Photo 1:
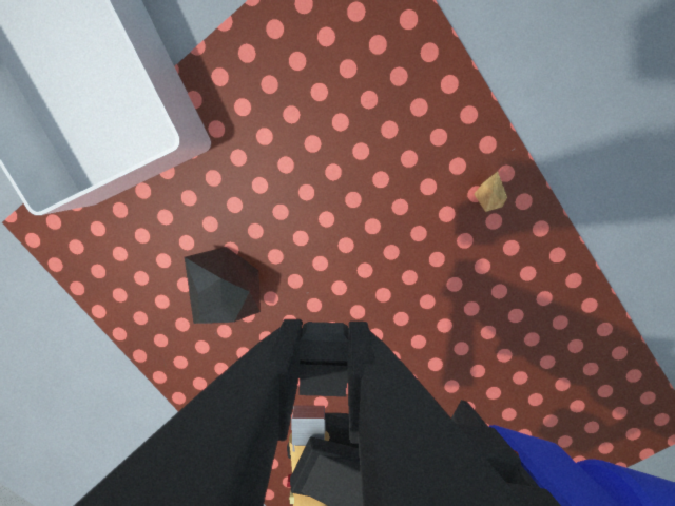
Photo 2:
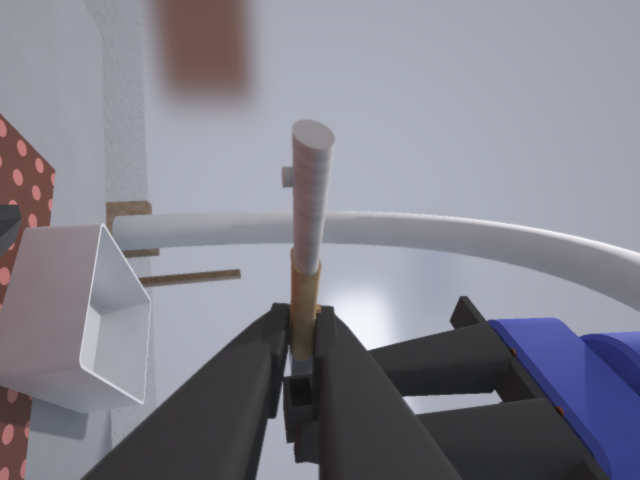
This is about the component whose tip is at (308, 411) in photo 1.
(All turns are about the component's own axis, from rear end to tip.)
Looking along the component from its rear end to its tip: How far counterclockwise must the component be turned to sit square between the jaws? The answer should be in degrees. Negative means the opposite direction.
-11
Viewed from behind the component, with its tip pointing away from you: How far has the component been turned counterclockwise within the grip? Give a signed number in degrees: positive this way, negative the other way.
11
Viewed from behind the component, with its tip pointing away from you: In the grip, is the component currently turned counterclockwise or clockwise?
counterclockwise
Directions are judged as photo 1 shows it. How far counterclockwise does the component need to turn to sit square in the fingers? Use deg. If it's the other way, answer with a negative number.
11
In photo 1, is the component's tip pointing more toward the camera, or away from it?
toward
